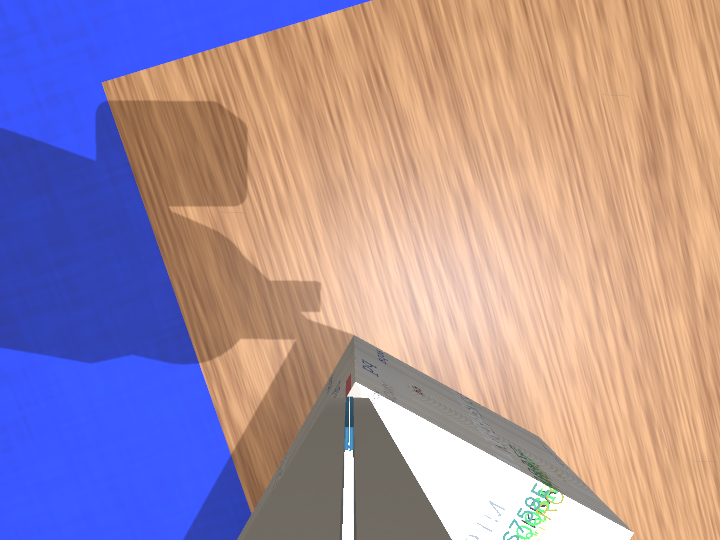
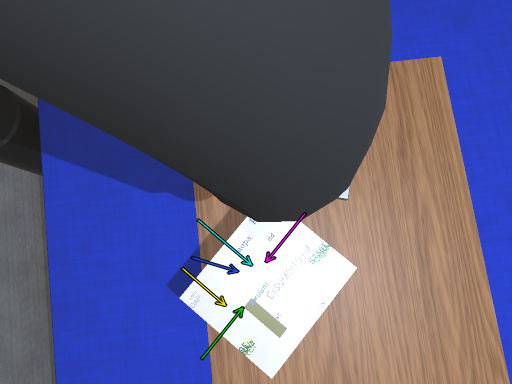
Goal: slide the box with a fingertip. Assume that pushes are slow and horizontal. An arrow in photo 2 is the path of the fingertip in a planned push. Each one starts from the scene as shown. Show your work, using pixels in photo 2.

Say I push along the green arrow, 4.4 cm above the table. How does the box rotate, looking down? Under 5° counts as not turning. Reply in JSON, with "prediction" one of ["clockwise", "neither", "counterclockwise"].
Center of mass: (267, 279)
Path: (201, 358) to (242, 308)
Looking along the push, its line passes 0.3 cm left of the center of mass.
That leaves almost no lever to turn it.
Answer: {"prediction": "neither"}

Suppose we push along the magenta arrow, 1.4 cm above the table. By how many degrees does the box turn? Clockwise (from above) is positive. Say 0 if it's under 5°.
Center of mass: (267, 279)
Path: (305, 213) to (266, 261)
Looking along the push, its line passes 1.2 cm right of the center of mass.
Pushing on the right turns it counterclockwise.
Answer: -16
